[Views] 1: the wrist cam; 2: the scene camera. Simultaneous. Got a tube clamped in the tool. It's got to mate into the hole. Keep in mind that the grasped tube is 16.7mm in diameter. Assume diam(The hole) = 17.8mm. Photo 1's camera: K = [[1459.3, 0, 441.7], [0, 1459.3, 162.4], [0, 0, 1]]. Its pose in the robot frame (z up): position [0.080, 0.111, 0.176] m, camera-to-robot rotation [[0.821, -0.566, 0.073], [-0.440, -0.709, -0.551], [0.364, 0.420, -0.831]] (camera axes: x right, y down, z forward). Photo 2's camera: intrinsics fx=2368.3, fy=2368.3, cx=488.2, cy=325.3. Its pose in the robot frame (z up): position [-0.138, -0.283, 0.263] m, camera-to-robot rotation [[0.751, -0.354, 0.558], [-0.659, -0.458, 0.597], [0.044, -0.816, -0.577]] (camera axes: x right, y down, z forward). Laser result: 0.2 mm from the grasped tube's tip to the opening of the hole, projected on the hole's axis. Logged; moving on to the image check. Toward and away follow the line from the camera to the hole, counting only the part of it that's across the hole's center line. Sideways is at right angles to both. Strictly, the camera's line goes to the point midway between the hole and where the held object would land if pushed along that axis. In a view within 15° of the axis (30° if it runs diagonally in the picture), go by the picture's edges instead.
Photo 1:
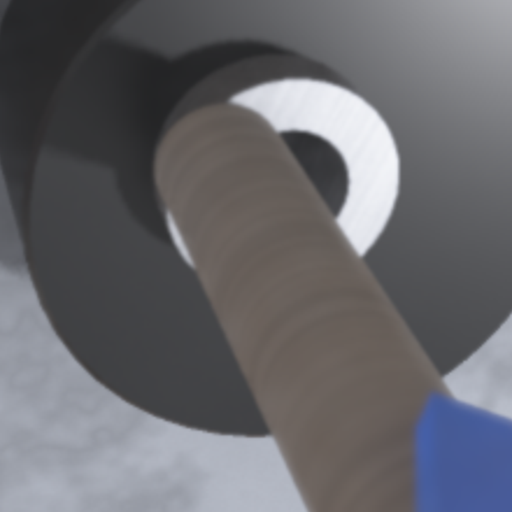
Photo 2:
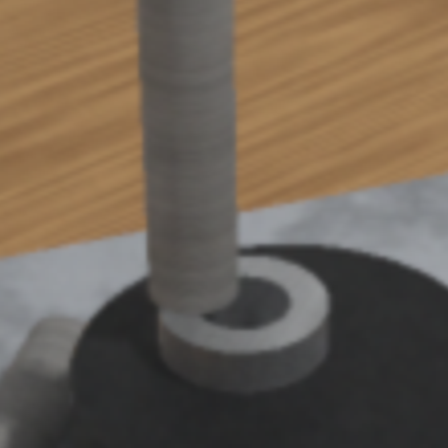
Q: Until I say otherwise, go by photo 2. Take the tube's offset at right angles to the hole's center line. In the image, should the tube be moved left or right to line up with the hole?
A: Right
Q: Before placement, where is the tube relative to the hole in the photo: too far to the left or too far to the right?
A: It's too far to the left.
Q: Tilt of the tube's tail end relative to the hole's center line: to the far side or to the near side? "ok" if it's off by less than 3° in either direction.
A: ok
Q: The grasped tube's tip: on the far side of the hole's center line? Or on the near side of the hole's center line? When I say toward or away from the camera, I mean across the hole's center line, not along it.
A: Far side
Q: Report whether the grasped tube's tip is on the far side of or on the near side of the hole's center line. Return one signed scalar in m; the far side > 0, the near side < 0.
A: 0.0047
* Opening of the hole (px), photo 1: [285, 191]
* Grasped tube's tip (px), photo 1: [219, 163]
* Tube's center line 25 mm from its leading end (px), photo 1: [272, 257]
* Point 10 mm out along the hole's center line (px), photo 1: [307, 225]
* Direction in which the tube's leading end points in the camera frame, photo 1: [-0.37, -0.42, 0.83]
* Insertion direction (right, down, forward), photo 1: [-0.36, -0.42, 0.83]
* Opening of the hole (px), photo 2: [243, 302]
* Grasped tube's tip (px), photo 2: [193, 288]
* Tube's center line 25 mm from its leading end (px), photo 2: [190, 175]
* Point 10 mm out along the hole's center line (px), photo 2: [242, 257]
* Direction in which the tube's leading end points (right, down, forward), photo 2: [-0.05, 0.81, 0.58]
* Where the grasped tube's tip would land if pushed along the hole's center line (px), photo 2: [193, 289]
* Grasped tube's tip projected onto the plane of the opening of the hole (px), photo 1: [219, 163]
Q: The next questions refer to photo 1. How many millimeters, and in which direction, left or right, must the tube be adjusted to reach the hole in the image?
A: 5.5 mm, right
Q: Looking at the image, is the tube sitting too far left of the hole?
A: Yes
